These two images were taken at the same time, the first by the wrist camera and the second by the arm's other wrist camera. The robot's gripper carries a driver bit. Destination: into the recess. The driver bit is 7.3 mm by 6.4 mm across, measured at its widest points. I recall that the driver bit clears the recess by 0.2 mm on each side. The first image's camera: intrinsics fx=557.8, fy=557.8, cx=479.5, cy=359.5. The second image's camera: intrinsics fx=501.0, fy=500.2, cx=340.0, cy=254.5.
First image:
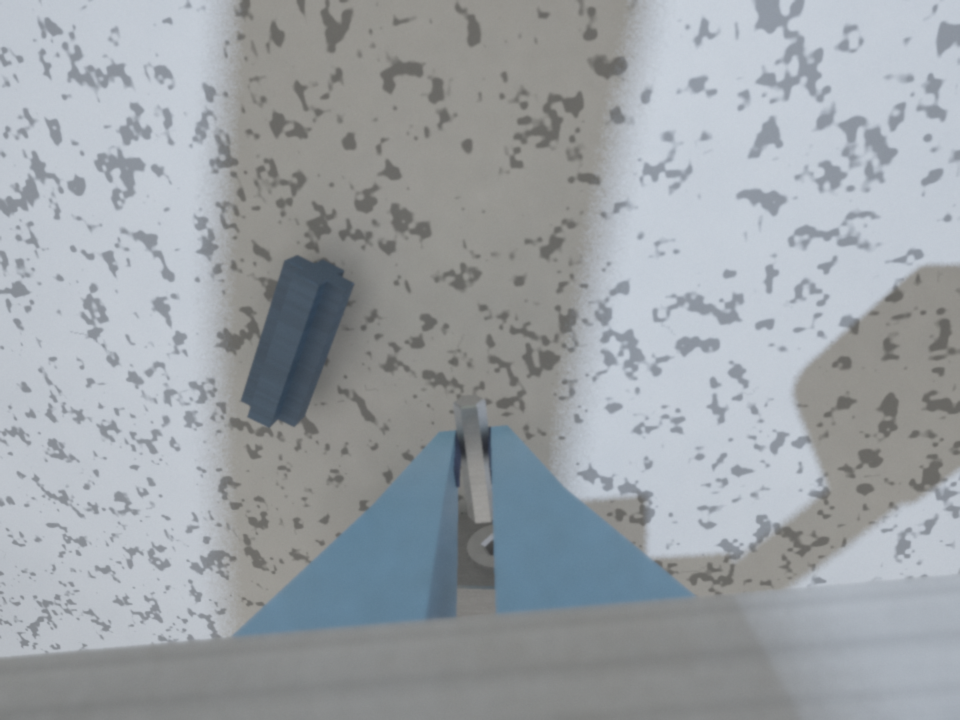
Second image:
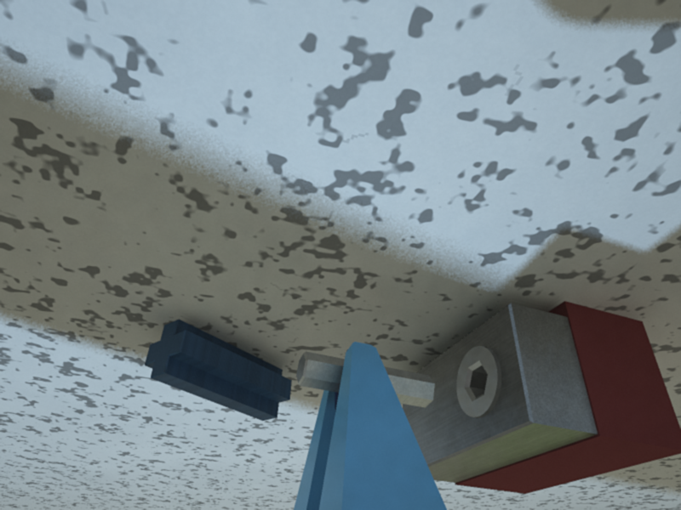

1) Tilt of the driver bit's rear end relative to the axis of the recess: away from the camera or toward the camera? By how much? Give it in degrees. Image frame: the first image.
0°
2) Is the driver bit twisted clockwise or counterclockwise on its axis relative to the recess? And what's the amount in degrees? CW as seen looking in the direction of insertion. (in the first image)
9° counterclockwise
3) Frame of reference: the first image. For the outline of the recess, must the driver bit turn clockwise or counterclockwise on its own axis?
Clockwise
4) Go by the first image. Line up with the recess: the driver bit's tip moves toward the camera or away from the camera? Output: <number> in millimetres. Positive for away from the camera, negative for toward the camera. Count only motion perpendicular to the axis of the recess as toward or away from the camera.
3.2
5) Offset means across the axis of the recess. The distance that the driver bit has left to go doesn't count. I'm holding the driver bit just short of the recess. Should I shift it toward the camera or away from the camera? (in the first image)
I should shift it away from the camera.
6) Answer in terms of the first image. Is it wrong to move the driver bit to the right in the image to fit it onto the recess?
No
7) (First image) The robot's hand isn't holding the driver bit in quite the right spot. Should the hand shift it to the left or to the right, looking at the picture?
It should shift it to the right.
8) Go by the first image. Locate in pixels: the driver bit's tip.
[483, 515]
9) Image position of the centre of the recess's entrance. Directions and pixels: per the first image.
[499, 544]
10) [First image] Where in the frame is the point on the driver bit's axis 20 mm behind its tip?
[474, 443]
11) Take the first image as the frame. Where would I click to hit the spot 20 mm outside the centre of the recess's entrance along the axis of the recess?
[491, 477]
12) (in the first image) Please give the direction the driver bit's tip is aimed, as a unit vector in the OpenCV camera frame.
[0.10, 0.93, 0.36]
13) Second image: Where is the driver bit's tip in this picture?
[428, 391]
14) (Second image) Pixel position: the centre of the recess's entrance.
[475, 380]
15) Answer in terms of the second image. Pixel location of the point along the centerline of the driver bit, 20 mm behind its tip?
[348, 376]
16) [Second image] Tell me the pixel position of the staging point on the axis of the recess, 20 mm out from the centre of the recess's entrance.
[400, 366]
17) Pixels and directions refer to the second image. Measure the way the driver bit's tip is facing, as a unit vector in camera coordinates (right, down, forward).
[0.93, 0.24, 0.28]
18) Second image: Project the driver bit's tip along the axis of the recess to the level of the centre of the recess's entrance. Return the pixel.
[471, 399]
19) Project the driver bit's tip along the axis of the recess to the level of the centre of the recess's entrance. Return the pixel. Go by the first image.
[487, 554]
